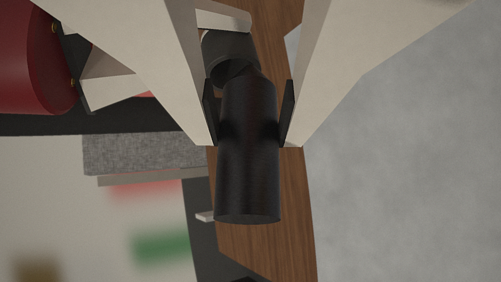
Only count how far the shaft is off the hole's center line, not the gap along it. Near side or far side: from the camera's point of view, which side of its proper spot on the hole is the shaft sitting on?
Near side
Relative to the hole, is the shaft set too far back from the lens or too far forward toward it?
Too far forward toward the lens, 9.5 mm.
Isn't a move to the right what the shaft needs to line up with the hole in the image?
No
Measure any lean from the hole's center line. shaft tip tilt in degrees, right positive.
11
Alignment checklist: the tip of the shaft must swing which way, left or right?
left
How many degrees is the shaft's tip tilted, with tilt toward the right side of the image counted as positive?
11°
